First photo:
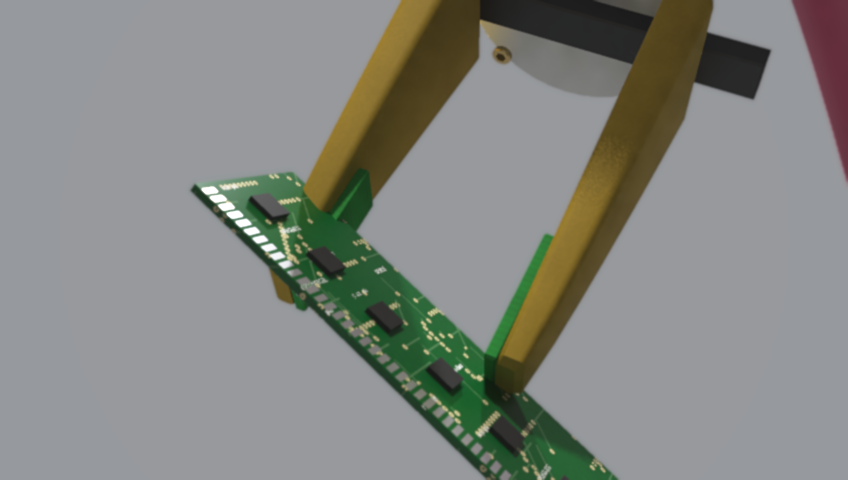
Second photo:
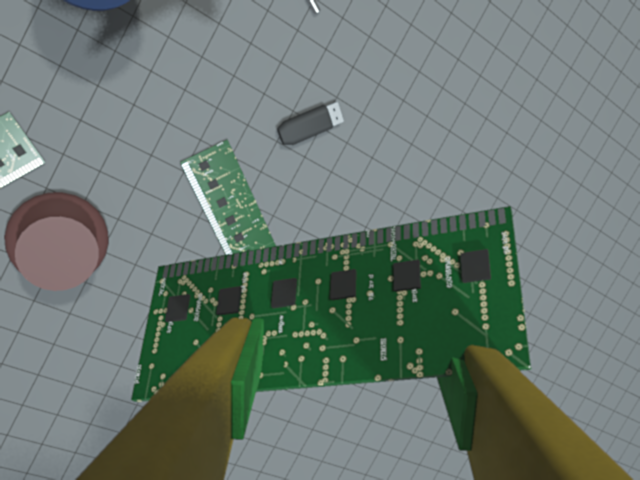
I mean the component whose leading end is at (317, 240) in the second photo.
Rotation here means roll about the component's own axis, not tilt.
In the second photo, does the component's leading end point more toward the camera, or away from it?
Away
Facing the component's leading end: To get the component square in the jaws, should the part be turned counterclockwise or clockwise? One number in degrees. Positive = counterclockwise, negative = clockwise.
23
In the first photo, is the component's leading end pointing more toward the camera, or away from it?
Toward
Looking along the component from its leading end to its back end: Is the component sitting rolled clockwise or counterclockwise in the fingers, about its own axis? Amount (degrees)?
Clockwise, 23°
